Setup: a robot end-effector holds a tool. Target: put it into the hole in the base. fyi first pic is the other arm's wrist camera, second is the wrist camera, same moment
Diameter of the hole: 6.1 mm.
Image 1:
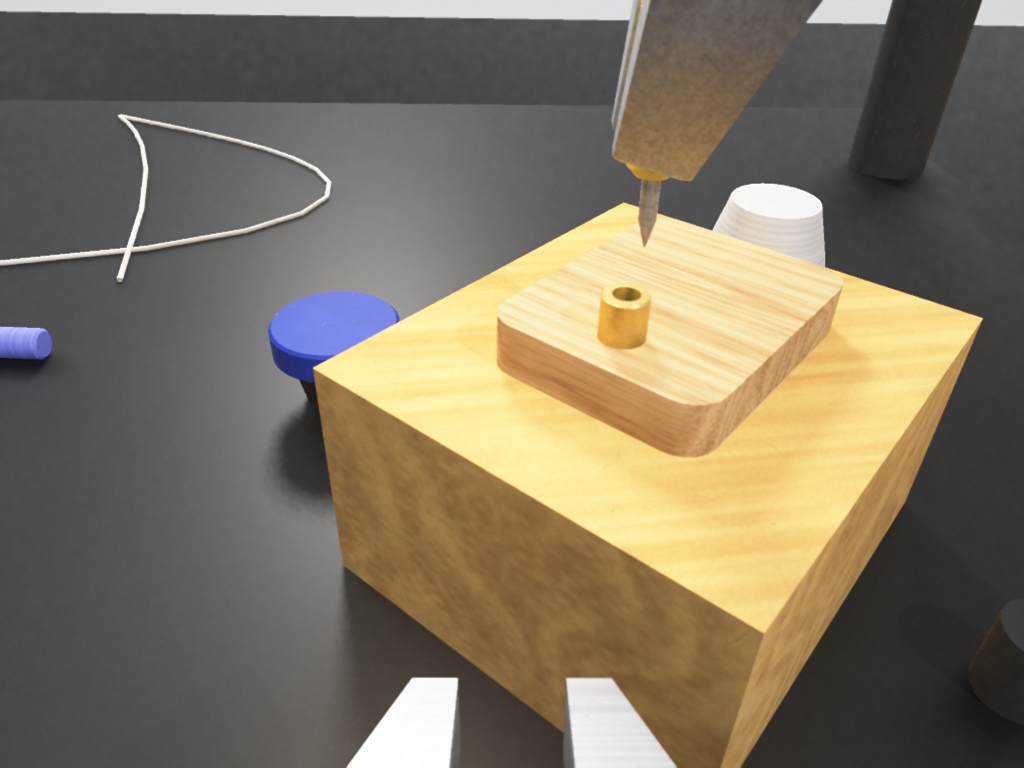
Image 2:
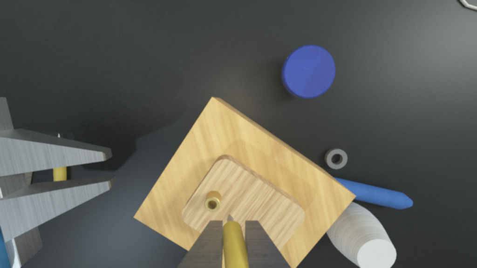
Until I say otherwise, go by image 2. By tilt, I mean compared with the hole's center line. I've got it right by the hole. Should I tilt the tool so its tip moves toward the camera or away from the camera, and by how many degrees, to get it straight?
Tip toward the camera, 1.6°
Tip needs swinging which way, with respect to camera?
Toward the camera.
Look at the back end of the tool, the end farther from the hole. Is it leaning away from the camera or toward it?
Toward it
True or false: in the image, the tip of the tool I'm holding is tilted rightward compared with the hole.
False
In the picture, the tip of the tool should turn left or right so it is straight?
right
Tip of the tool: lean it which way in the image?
Right
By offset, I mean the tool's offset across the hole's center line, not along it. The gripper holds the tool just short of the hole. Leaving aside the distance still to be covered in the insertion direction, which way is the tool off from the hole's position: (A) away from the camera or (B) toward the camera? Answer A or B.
A
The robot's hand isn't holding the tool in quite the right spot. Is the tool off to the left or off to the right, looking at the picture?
It's off to the right.
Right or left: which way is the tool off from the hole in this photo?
It's off to the right.
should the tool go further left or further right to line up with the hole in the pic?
further left
